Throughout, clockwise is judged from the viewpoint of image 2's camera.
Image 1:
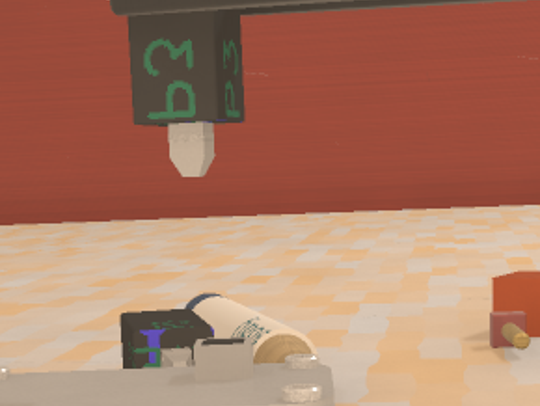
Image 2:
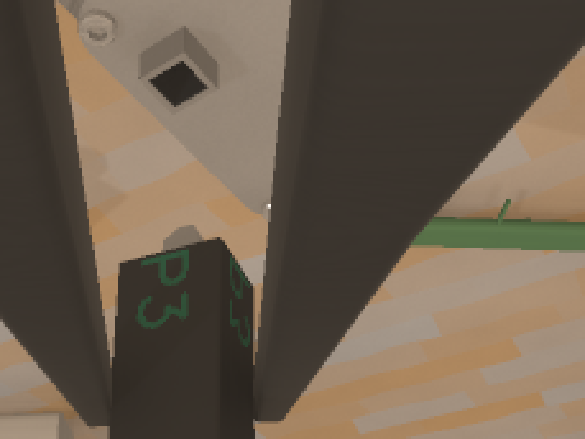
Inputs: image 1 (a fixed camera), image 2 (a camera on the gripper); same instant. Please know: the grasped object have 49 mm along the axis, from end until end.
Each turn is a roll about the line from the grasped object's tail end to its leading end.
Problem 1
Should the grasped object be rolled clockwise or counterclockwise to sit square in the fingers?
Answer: Clockwise

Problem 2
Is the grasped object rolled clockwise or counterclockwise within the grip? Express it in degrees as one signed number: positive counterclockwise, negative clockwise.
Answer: 23
